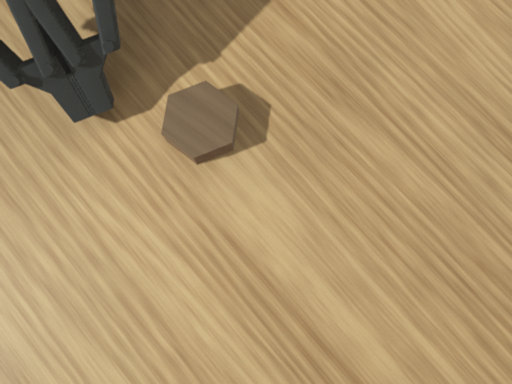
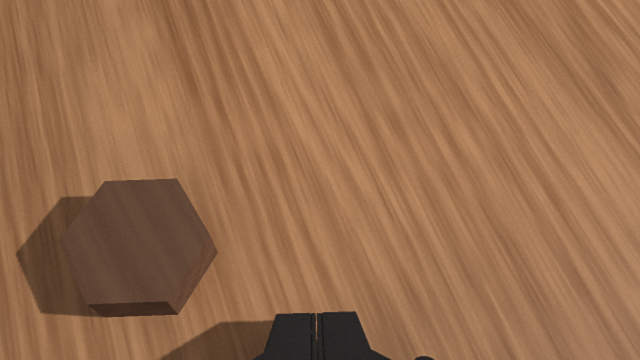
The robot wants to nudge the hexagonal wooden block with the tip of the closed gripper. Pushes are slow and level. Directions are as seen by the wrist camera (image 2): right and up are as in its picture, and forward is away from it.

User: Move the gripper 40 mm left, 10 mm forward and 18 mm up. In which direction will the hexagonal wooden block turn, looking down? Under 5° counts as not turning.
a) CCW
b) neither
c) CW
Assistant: b

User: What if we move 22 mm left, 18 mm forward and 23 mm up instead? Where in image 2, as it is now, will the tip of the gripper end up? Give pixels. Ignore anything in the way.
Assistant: (236, 237)

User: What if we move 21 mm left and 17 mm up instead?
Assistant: (230, 272)
